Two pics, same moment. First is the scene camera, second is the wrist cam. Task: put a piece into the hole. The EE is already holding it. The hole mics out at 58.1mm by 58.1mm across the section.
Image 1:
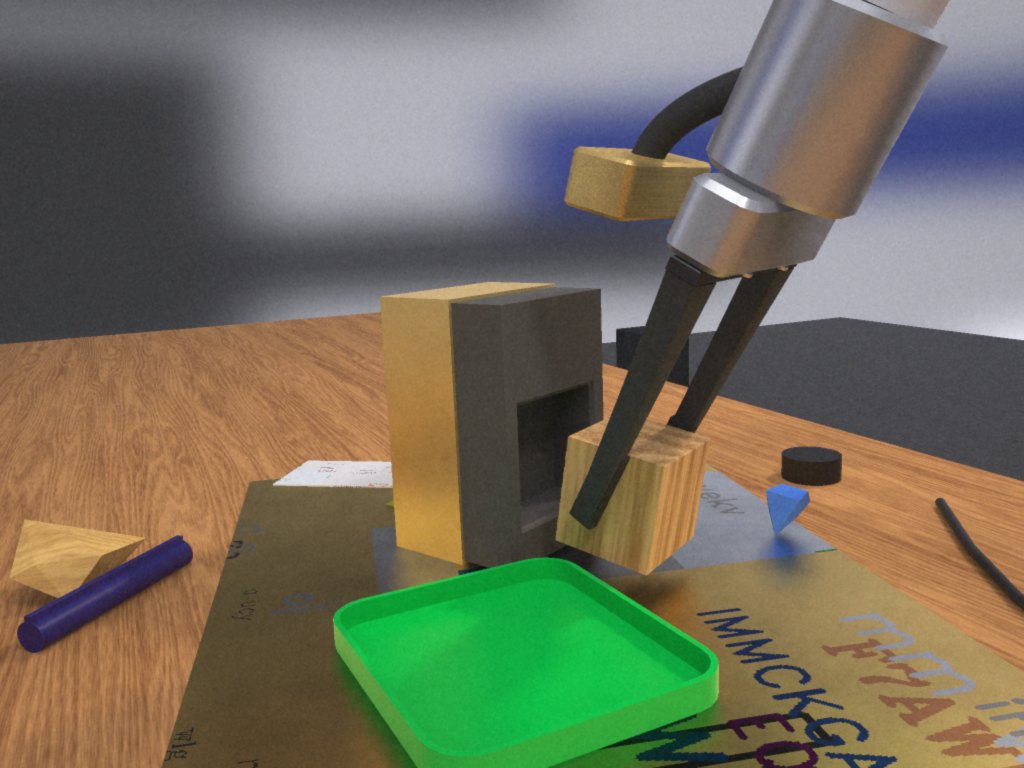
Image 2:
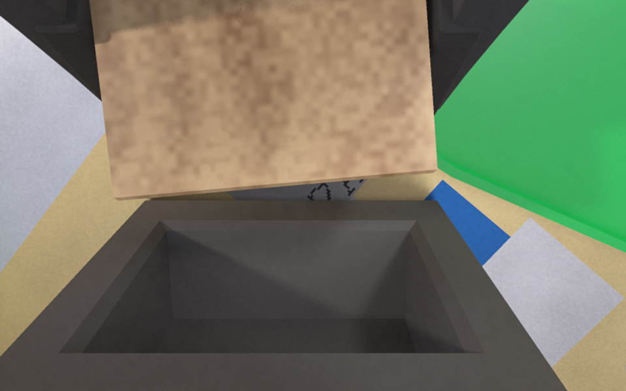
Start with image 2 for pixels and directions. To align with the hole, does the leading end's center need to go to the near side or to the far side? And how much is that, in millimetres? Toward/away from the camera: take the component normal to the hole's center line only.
near side, 7.2 mm

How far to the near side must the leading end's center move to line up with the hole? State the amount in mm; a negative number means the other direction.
7.2

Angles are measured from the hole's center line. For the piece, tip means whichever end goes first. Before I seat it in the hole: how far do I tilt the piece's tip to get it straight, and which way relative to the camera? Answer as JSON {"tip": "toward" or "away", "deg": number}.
{"tip": "away", "deg": 10}

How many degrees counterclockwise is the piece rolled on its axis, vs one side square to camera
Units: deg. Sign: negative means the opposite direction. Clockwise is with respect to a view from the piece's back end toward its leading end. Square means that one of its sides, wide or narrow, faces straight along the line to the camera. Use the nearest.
-3

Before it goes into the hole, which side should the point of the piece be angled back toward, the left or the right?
It should be angled back toward the left.

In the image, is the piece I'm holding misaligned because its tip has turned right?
Yes

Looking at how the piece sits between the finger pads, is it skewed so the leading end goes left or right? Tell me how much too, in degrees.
right, 5°

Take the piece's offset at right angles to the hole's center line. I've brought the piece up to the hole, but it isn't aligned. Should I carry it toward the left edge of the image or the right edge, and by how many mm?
The left edge, 0.6 mm

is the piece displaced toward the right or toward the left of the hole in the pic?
toward the right
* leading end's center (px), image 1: [588, 473]
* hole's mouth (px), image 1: [559, 453]
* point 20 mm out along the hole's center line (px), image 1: [593, 459]
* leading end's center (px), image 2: [284, 175]
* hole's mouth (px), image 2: [282, 270]
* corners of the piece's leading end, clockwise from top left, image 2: [118, 200], [185, 177], [394, 158], [433, 172]
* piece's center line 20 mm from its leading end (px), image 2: [274, 73]
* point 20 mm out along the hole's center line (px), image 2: [280, 169]
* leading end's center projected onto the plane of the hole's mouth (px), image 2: [285, 256]
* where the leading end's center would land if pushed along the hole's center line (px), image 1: [559, 468]

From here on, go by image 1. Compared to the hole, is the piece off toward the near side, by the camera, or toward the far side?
Toward the far side, 2.2 mm.
